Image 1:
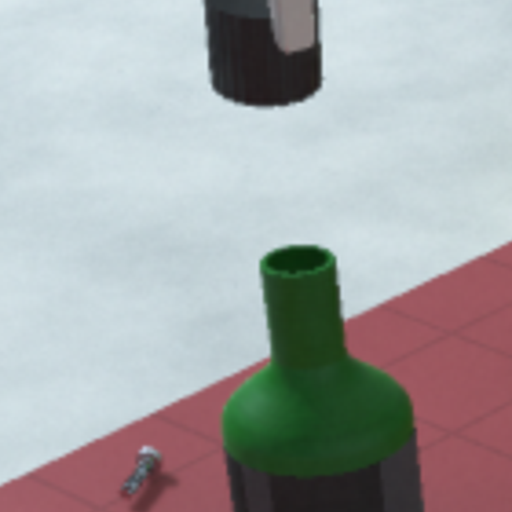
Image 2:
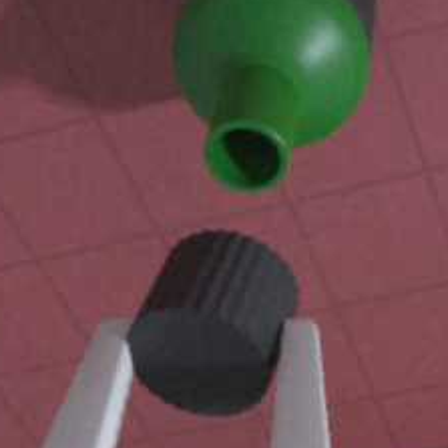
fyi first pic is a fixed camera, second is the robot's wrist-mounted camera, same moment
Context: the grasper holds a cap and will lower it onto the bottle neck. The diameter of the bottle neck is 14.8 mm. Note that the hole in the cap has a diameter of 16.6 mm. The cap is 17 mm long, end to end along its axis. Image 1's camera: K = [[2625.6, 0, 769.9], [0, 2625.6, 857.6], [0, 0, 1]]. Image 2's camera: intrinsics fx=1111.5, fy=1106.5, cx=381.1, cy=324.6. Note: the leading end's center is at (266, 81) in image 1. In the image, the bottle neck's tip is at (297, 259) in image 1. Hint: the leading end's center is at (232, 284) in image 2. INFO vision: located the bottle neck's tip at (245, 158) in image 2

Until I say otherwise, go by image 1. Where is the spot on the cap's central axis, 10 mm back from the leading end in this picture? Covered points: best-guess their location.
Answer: (263, 30)

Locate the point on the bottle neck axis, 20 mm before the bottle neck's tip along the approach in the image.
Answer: (284, 160)

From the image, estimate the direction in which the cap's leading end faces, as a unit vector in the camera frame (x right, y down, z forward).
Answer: [-0.07, 0.73, 0.68]

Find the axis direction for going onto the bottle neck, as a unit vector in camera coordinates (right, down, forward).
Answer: [0.01, 0.79, 0.61]

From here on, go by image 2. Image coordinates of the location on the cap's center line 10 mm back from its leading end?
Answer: (212, 329)

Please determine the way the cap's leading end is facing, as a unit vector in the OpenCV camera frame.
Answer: [0.18, -0.66, 0.73]

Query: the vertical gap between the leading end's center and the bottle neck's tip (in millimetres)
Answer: 34.6 mm

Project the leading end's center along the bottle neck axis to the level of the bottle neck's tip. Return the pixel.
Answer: (262, 157)

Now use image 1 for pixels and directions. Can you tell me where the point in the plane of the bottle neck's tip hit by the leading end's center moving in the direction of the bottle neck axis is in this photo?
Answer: (289, 255)

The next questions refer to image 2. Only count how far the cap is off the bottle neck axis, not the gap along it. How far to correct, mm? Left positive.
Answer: 2.6 mm

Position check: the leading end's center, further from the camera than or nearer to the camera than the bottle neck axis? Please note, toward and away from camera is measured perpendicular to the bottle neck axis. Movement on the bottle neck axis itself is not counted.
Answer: nearer

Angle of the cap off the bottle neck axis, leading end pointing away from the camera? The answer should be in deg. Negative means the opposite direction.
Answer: -2

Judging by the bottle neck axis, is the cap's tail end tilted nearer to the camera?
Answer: no

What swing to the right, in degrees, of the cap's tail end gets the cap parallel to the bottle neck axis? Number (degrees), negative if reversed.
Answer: 7

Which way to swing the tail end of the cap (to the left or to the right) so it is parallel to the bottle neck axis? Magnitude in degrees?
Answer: right, 7 deg

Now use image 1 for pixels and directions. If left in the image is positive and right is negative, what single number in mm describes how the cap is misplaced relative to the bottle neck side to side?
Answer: +1.4 mm
